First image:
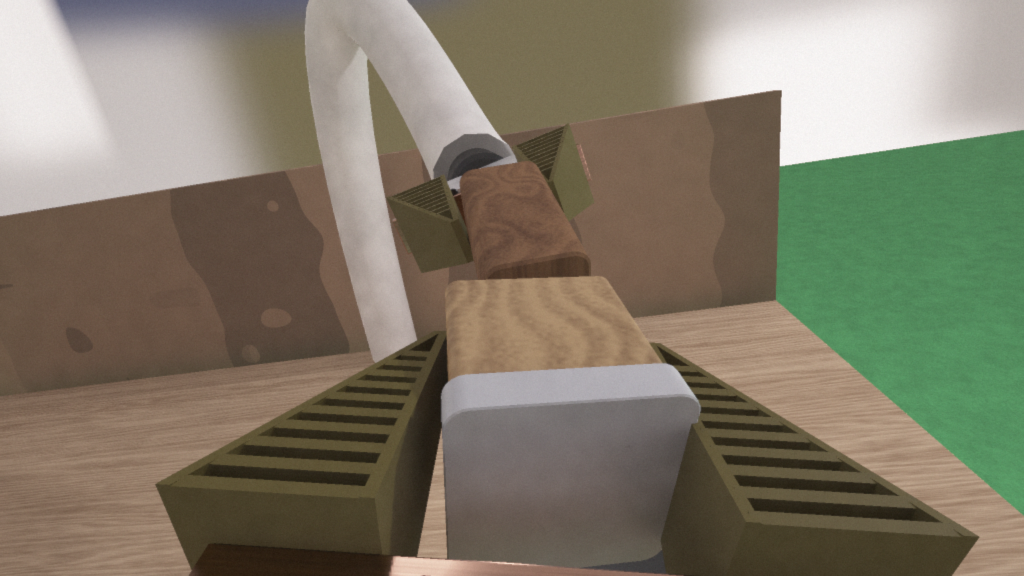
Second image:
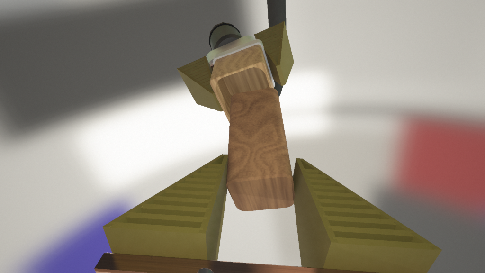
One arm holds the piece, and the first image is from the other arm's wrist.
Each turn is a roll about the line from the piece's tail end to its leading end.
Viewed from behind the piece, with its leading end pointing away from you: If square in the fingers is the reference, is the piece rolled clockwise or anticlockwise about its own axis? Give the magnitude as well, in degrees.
Anticlockwise, 12.2°
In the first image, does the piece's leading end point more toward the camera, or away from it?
Toward
